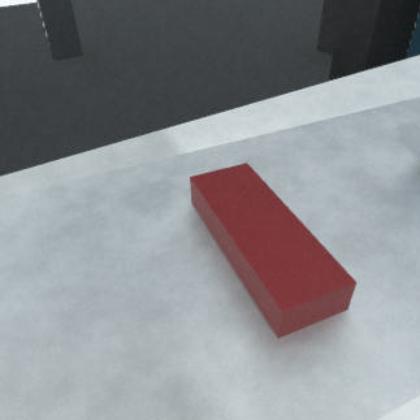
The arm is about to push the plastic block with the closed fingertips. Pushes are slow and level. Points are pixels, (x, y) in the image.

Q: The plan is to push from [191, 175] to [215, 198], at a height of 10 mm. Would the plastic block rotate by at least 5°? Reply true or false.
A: false
